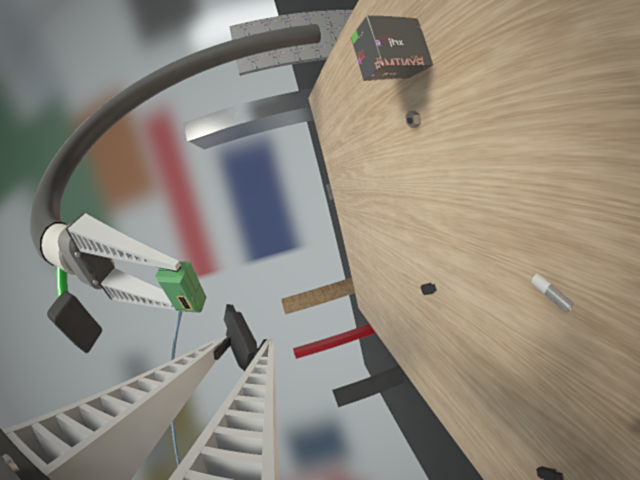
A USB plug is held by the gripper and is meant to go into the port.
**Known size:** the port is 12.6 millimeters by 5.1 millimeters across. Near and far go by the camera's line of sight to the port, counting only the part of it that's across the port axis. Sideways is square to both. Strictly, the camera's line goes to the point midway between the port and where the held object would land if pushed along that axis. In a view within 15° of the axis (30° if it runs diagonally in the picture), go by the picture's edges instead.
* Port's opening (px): (184, 303)
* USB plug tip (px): (228, 312)
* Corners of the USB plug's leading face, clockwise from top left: (226, 303), (233, 304), (230, 320), (223, 319)
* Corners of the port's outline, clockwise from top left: (177, 296), (184, 297), (191, 309), (185, 308)
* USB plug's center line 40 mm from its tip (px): (248, 356)
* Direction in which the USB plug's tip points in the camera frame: [-0.52, -0.34, 0.79]
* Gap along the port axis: 4 mm
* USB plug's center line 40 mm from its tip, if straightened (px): (213, 371)
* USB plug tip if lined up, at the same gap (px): (182, 307)
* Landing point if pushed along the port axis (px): (229, 307)
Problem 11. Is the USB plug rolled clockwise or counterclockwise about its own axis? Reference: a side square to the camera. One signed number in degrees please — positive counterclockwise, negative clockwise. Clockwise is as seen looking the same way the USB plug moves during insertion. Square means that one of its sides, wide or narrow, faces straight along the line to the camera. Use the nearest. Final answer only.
-28
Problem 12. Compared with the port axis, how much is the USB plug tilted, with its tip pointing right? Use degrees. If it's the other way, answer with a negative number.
-19
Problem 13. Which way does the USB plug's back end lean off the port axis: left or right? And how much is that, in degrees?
Right, 19 deg
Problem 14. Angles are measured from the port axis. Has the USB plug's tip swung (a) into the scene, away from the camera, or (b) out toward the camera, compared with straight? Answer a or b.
a
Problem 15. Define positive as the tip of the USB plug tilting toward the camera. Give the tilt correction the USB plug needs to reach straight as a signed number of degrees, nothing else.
28
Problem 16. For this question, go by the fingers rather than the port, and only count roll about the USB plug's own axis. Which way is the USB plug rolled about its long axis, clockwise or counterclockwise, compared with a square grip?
Clockwise
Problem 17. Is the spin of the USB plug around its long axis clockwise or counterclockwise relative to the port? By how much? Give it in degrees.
Clockwise, 26 deg
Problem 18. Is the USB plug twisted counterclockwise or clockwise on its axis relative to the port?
Clockwise
